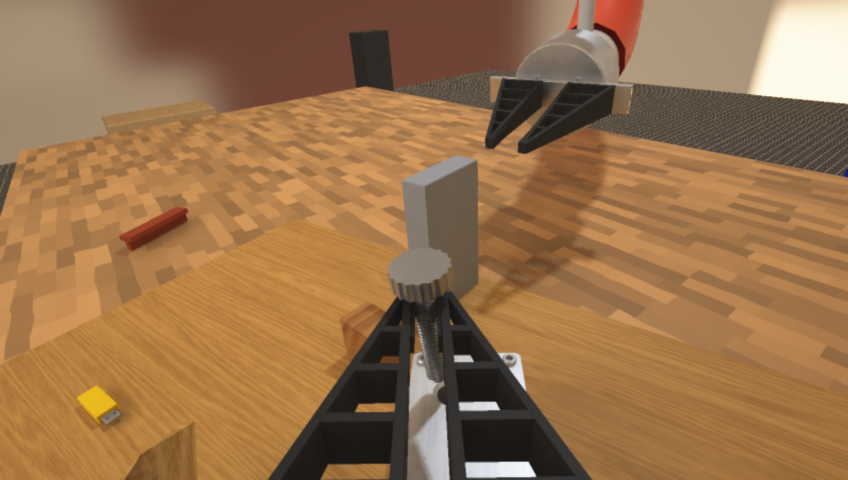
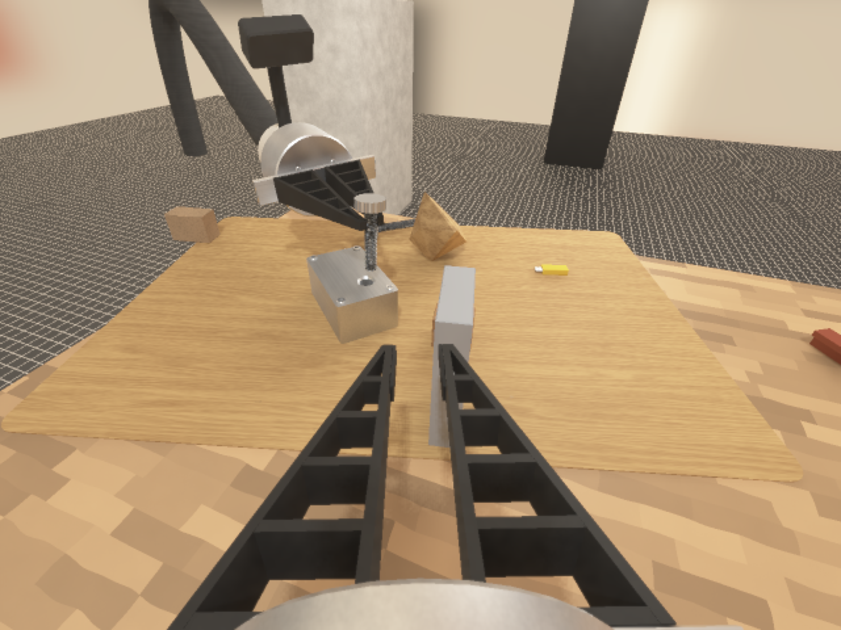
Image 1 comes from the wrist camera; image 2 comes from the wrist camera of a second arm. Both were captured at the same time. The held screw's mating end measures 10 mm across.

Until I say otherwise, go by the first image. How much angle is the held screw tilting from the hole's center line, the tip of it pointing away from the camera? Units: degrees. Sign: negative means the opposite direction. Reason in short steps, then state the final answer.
If it were straight, the held screw would be seen about 44° from end-on
It's seen about 42° from end-on
Its back end leans 44 - 42 = 2° closer to the camera, so its tip points farther from the camera
Answer: 2
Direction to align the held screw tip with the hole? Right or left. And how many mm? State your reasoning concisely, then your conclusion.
Tip at (438, 374), hole at (449, 391)
Gap along the axis ≈ 10.4 mm
Pushed straight in, it lands at (439, 391)
Its miss has a component of 10.2 px left
Scale that way ≈ 2.23 px/mm
Offset = 10.2 / 2.23 = 4.6 mm
Answer: Right, 4.6 mm
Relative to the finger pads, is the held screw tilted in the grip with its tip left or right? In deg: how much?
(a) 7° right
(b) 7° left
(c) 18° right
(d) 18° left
a
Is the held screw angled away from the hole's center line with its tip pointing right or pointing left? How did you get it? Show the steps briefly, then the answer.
Tip at (438, 374)
50 mm back along its center line: (422, 284)
If it were straight, that would be at (431, 280)
The difference has a component of 9.2 px left
At about 2.63 px/mm, that's 9.2 / 2.63 = 3.5 mm
Its back end leans asin(3.5 / 50) = 4° that way, so its tip points right
Answer: Right
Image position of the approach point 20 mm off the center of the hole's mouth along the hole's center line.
(447, 358)
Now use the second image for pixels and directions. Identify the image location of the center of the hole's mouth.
(366, 280)
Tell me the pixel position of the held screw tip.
(370, 269)
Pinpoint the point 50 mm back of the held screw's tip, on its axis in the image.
(370, 209)
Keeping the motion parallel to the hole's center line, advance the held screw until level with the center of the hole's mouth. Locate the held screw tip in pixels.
(371, 279)
